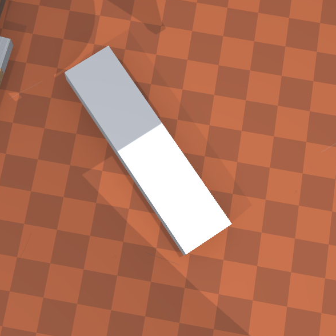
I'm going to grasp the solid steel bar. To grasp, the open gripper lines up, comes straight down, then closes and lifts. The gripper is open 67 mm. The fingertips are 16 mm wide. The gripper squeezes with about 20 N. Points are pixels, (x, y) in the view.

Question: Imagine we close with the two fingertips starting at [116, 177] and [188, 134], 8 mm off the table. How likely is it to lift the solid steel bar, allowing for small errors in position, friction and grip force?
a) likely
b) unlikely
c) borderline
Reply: a
